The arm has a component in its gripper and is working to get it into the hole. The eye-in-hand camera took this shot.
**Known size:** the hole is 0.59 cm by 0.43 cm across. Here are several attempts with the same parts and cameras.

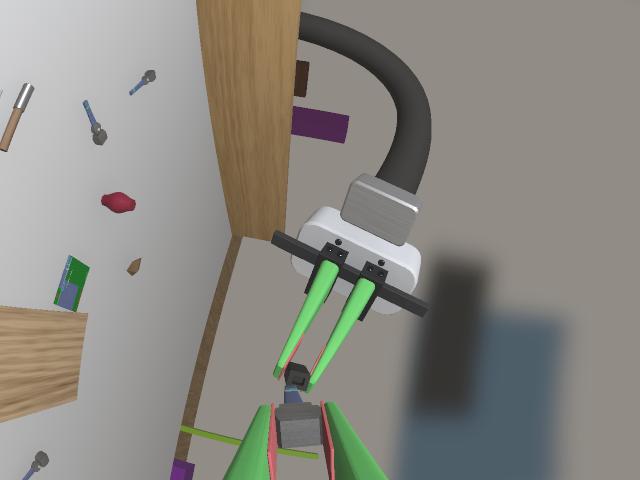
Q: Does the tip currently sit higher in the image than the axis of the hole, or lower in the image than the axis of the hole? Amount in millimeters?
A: Lower, 1.2 mm
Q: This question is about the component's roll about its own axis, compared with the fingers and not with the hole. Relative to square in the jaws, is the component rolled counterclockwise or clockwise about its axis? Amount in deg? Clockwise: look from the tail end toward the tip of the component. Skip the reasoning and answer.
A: 0°
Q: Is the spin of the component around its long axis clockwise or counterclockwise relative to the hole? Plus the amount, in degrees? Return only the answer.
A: Counterclockwise, 19°
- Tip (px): (290, 388)
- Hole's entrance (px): (298, 380)

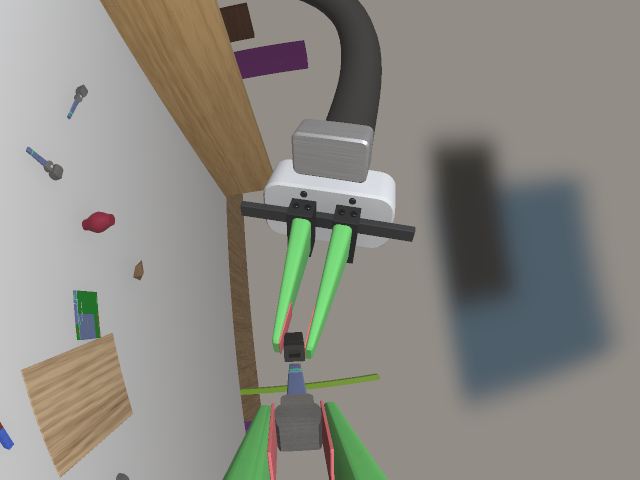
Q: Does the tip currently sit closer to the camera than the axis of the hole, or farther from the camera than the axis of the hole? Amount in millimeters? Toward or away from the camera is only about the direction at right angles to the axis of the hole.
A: 0.0 mm
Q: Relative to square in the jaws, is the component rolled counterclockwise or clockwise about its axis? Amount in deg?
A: 0°
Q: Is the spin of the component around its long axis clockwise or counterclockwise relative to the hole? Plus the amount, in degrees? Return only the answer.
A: 0°
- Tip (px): (295, 367)
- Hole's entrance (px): (294, 353)

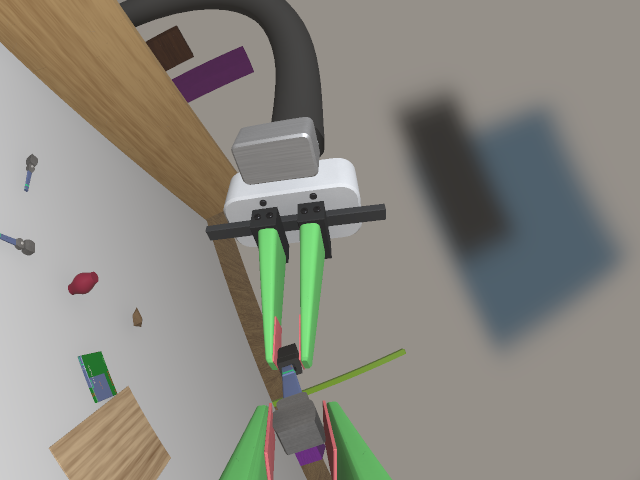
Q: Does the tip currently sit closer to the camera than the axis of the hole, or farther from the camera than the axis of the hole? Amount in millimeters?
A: Closer, 4.1 mm
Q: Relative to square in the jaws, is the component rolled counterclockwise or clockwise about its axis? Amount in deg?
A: Counterclockwise, 17°
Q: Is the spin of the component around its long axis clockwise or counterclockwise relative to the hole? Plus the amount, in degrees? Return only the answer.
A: Counterclockwise, 1°
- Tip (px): (288, 369)
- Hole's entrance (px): (289, 368)

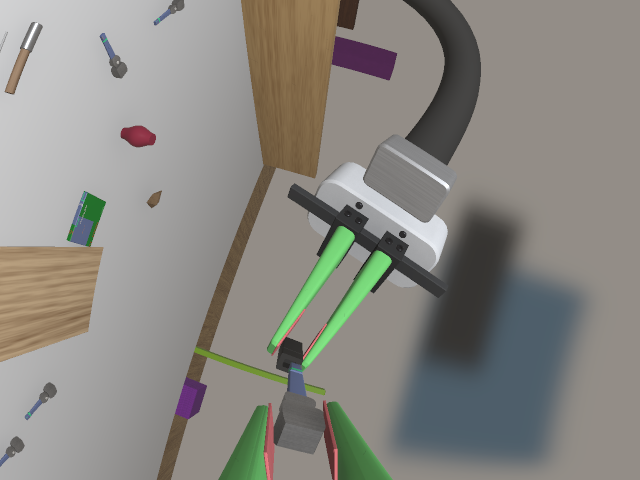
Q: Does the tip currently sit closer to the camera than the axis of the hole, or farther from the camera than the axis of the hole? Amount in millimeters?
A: Closer, 0.6 mm
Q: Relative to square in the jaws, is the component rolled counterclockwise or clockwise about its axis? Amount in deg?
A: Clockwise, 21°
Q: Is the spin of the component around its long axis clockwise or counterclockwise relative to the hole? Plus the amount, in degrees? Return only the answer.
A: Counterclockwise, 3°
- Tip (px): (295, 367)
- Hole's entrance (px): (289, 364)

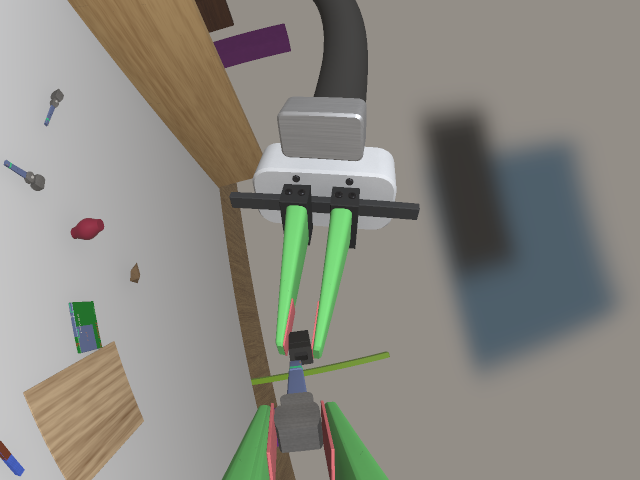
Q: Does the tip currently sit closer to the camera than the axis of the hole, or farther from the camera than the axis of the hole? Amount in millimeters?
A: Farther, 2.3 mm
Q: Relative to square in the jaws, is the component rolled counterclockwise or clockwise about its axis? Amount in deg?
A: Counterclockwise, 4°
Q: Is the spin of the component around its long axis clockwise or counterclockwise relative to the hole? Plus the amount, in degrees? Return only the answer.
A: Clockwise, 1°
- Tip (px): (295, 364)
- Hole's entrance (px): (301, 356)

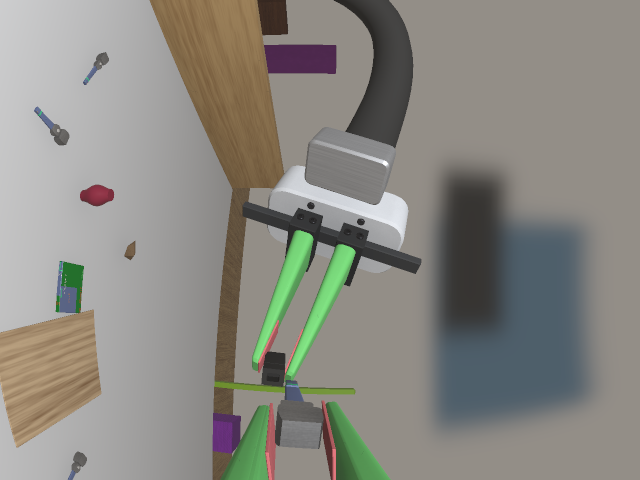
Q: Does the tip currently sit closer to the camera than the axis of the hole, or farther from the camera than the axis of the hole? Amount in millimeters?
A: Farther, 0.7 mm
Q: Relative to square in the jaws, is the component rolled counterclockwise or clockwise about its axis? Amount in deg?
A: Clockwise, 9°
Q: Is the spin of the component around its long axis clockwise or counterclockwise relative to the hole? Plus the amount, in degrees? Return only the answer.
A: 0°
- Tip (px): (291, 383)
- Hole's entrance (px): (273, 377)

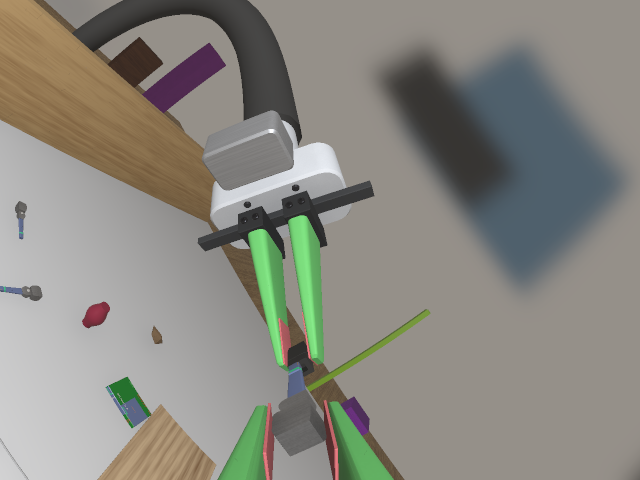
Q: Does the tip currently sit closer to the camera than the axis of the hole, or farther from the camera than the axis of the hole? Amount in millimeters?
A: Closer, 5.9 mm
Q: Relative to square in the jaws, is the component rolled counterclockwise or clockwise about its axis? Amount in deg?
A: Counterclockwise, 26°
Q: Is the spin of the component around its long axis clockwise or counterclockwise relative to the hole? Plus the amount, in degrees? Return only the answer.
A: Clockwise, 1°
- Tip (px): (295, 366)
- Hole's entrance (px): (300, 369)
